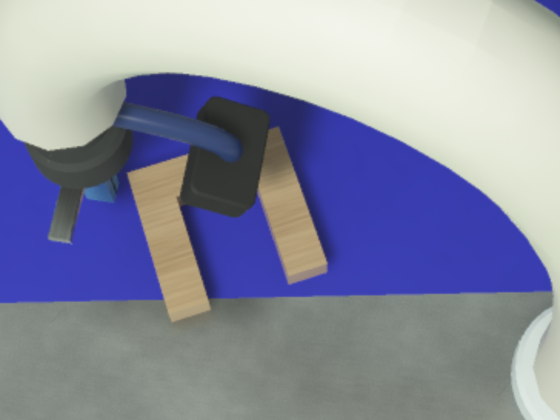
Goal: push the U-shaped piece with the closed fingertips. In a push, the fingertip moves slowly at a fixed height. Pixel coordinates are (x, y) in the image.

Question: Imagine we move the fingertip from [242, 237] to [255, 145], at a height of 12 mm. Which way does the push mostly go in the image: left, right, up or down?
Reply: up

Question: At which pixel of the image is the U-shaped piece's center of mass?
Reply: [222, 211]

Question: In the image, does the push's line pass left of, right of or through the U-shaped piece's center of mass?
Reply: Right of it

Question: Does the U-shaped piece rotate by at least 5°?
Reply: Yes
